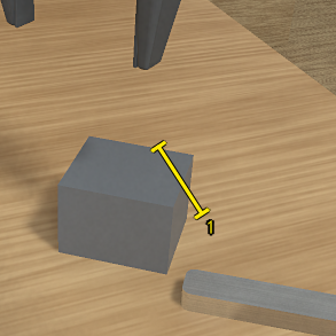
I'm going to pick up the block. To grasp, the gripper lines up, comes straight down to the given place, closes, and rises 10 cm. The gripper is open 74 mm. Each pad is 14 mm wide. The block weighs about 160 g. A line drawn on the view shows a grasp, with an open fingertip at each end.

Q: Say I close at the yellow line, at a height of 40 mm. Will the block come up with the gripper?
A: No.
